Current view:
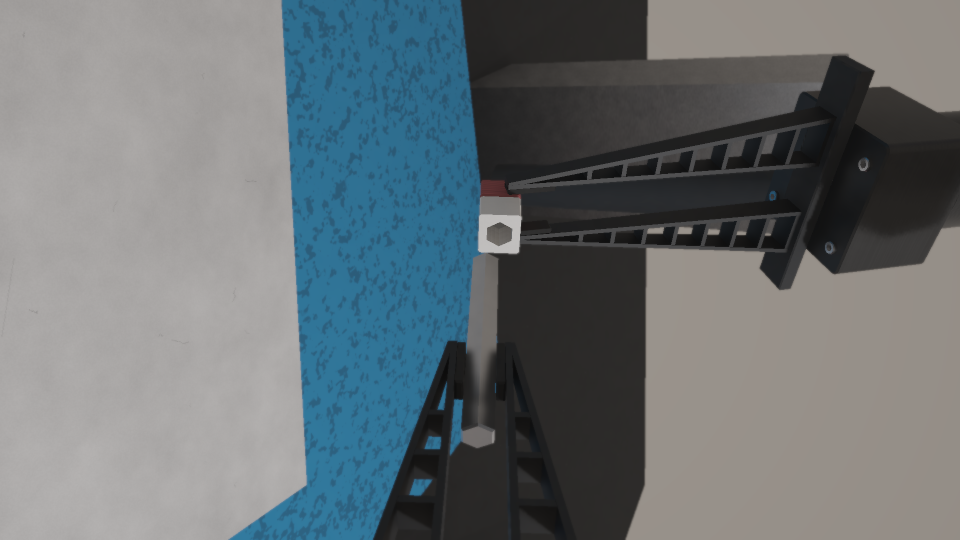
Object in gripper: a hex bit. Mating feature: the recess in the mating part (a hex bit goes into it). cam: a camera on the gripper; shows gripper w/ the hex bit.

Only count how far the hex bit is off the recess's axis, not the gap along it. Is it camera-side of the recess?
Yes.

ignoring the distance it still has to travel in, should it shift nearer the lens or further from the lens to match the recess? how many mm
further from the lens, 1 mm

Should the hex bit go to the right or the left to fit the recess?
It should go to the right.

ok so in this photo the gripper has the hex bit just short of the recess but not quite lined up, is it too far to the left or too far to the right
too far to the left

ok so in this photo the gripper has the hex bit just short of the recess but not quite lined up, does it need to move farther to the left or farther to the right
farther to the right
